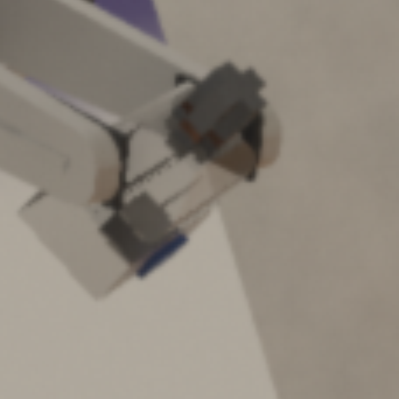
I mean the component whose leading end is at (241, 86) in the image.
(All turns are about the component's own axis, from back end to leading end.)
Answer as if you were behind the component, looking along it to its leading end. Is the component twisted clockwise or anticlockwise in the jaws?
Clockwise
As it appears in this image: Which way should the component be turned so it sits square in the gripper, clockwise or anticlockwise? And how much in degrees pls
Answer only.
19° clockwise
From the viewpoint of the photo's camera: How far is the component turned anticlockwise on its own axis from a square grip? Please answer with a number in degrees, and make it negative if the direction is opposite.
19
